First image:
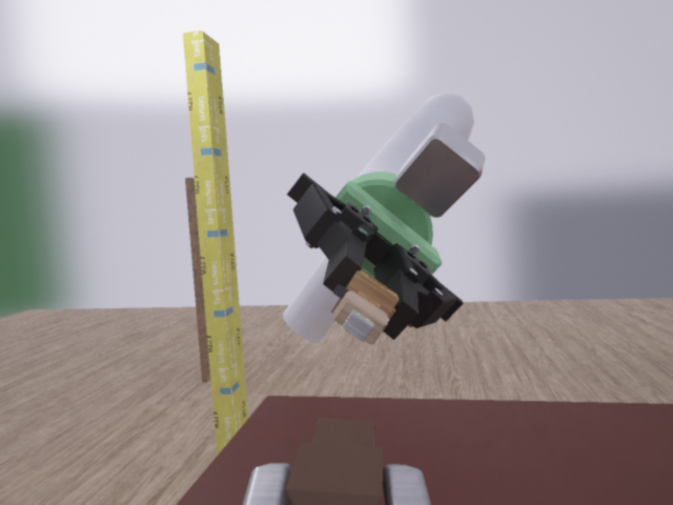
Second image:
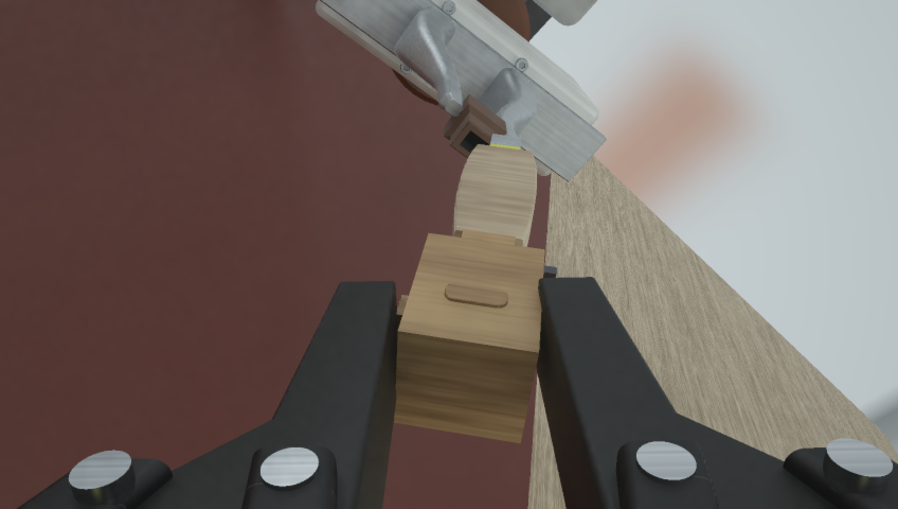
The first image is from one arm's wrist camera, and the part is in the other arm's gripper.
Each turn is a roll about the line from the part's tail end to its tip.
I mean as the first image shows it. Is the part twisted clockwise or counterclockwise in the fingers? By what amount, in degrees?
counterclockwise, 5.5°

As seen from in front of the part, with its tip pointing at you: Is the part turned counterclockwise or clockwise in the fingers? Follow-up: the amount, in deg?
counterclockwise, 5.5°

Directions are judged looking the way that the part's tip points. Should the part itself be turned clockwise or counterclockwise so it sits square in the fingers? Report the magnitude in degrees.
counterclockwise, 5.5°
